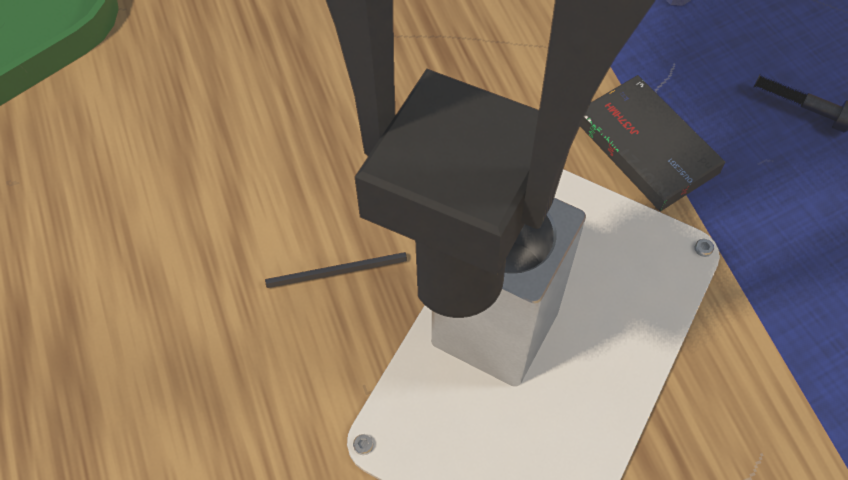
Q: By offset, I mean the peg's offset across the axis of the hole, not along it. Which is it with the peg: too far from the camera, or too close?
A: Too close to the camera, 18 mm.
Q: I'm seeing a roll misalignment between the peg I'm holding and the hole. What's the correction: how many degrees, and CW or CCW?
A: 2° CW
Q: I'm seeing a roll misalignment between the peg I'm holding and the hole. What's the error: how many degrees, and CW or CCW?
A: 2° CCW
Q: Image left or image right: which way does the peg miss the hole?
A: Image left
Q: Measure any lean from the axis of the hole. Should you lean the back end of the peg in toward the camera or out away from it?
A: toward
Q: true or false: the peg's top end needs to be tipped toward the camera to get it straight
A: true
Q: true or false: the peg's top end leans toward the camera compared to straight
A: false
